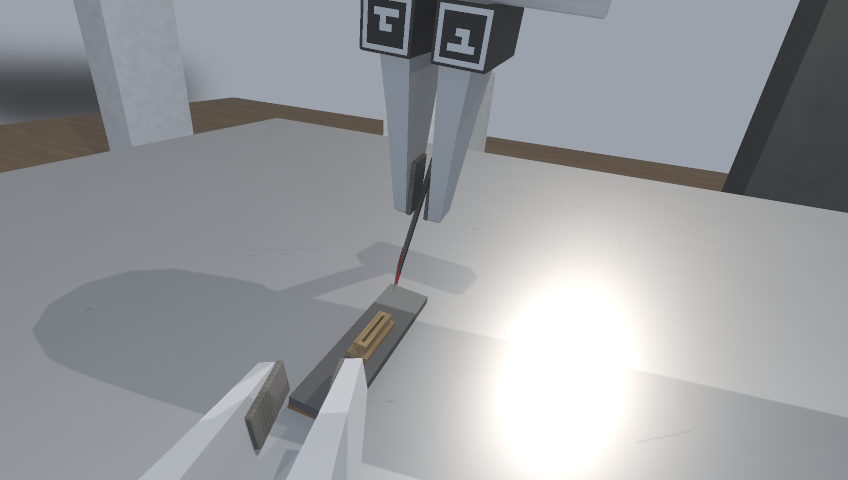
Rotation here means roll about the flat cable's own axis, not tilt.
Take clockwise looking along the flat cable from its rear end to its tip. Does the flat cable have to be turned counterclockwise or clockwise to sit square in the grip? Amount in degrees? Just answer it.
Clockwise, 20°
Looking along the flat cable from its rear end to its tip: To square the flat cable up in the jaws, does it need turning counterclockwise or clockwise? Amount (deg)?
Clockwise, 20°
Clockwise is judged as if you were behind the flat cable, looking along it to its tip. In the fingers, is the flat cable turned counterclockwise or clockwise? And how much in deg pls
Counterclockwise, 20°
